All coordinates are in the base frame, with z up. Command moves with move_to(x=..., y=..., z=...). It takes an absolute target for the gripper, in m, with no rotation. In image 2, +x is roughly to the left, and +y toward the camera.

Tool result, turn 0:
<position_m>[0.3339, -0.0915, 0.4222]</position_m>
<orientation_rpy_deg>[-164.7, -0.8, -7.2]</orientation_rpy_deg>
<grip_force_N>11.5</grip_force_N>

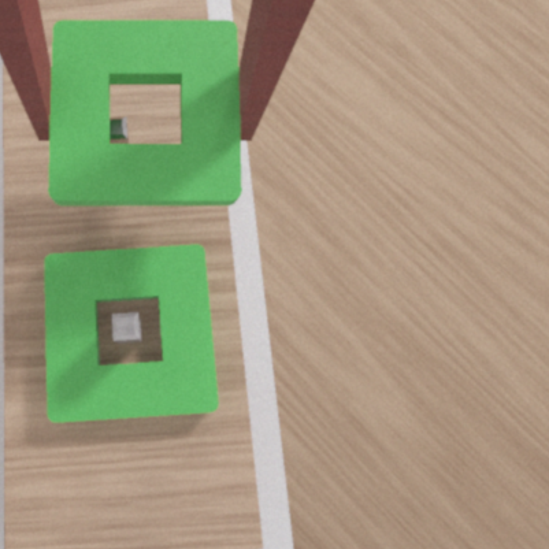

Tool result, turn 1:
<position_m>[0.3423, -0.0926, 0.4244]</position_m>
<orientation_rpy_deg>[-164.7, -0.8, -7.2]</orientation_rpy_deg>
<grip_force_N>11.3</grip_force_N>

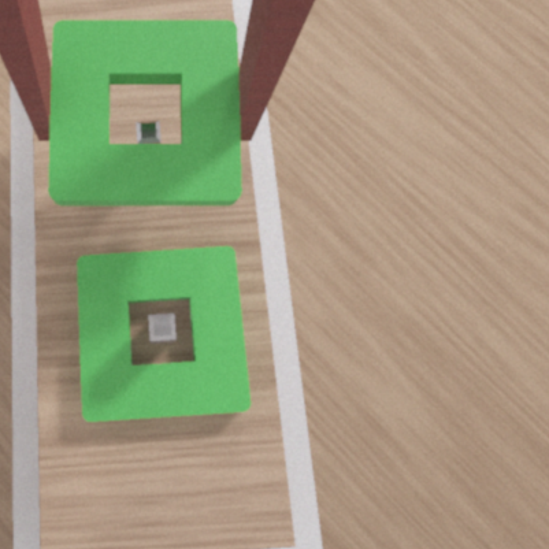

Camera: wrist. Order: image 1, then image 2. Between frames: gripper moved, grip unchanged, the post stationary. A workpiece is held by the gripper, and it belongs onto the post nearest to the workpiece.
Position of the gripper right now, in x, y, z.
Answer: [0.3423, -0.0926, 0.4244]
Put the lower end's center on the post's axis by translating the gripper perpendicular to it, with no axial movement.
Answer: move_to(x=0.3415, y=-0.0931, z=0.4244)
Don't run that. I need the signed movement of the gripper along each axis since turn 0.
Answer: [0.0084, -0.0011, 0.0022]
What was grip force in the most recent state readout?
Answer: 11.3 N
